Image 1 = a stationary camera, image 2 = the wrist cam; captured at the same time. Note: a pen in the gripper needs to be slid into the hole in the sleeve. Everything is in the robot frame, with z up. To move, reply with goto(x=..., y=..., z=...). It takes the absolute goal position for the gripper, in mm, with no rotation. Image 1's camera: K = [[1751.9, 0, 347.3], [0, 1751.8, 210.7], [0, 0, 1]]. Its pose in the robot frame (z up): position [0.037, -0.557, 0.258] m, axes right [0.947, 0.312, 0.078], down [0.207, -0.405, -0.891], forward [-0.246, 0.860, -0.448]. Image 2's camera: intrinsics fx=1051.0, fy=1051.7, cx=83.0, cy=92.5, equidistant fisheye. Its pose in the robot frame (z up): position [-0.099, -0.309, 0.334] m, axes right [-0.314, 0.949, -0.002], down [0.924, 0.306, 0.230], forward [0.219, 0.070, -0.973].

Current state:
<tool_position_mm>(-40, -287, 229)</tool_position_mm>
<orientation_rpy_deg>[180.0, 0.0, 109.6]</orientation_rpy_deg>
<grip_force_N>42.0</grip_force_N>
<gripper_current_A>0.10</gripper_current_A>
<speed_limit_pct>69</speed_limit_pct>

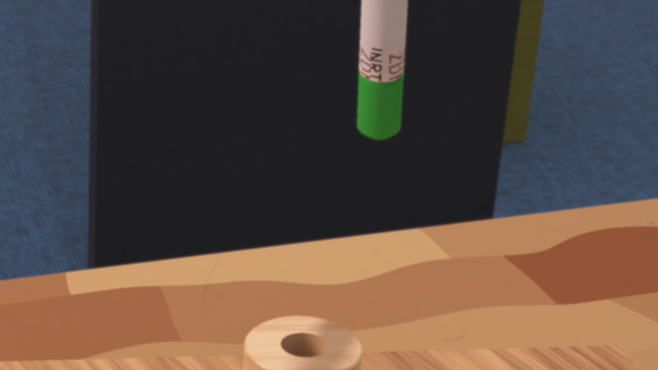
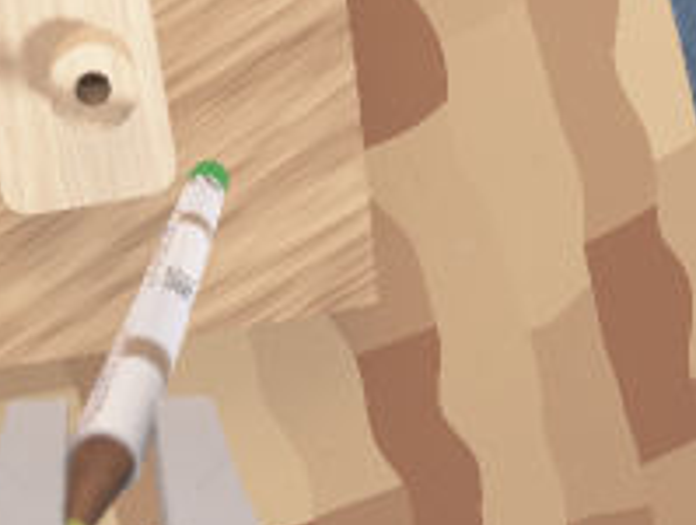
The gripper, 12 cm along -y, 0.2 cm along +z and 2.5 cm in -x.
goto(x=-65, y=-407, z=231)
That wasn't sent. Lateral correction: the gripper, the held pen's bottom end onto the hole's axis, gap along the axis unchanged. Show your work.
Now at (-40, -287, 229)
Move by (-3, -27, 0)
x: -40 - 3 = -43
y: -287 - 27 = -314
z: 229 + 0 = 229
Answer: goto(x=-43, y=-314, z=229)
